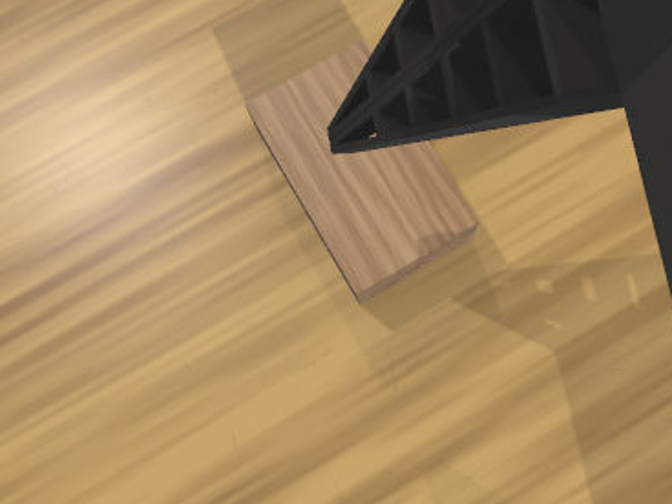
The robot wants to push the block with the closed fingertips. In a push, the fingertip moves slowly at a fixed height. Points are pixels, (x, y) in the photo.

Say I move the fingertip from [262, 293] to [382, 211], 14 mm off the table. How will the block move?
It slides, and turns counterclockwise by about 35° (seen from above).

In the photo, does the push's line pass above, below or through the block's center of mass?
Below it

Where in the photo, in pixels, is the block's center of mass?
[361, 173]

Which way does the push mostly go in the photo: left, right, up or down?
right
